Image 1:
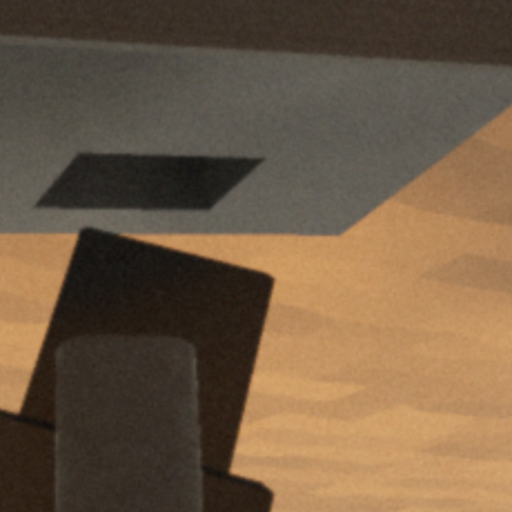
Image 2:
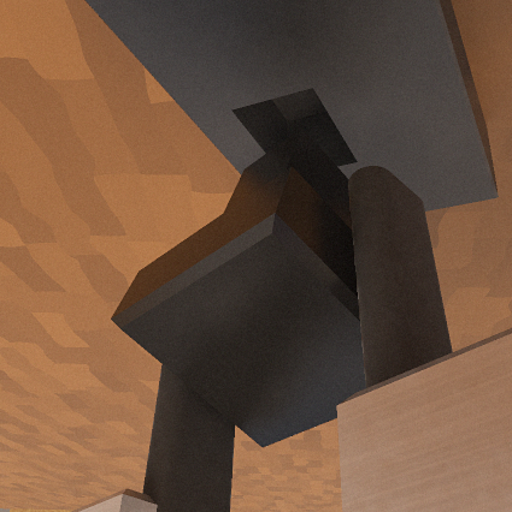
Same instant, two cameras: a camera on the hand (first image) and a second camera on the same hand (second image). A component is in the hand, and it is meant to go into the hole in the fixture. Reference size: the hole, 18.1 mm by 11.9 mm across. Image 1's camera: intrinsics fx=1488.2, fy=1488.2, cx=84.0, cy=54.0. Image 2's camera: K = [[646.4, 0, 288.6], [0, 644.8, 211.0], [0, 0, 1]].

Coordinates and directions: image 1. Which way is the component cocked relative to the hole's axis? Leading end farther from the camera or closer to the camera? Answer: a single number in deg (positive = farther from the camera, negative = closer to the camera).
13

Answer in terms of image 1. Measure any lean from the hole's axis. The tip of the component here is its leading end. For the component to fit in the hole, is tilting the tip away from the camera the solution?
No

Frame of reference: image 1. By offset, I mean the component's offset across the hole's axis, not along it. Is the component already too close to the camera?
Yes

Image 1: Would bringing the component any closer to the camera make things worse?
Yes

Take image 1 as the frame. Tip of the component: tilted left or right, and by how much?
Right by 23°

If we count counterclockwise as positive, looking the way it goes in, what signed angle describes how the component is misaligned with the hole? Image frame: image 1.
21°

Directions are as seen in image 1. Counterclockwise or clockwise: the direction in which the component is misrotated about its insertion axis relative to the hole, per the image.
counterclockwise

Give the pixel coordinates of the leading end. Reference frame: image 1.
(175, 275)

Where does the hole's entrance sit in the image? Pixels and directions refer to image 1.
(147, 183)

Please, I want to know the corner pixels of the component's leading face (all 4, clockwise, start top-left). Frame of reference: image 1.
(91, 227), (267, 272), (255, 322), (89, 278)

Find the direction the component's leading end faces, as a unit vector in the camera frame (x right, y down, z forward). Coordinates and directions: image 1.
[0.28, -0.76, 0.59]

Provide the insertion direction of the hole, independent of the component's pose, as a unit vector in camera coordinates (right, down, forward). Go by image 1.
[-0.14, -0.88, 0.46]

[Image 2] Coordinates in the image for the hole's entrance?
(297, 137)

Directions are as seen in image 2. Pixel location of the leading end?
(314, 190)

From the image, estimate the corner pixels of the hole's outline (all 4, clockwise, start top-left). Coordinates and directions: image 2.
(231, 110), (313, 87), (357, 162), (285, 178)

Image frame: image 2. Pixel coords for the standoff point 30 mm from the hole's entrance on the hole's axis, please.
(294, 338)

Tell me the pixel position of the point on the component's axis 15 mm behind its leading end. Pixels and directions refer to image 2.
(294, 260)

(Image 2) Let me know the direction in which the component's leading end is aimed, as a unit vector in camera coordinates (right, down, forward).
[0.19, -0.56, 0.80]

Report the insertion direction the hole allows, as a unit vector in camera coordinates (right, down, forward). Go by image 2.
[0.02, -0.86, 0.51]

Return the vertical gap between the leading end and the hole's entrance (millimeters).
9.8

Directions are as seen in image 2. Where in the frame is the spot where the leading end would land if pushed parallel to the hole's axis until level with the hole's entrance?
(314, 131)

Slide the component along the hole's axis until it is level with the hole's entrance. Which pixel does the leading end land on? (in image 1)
(156, 170)

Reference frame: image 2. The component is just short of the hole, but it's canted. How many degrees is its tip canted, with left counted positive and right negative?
-9°
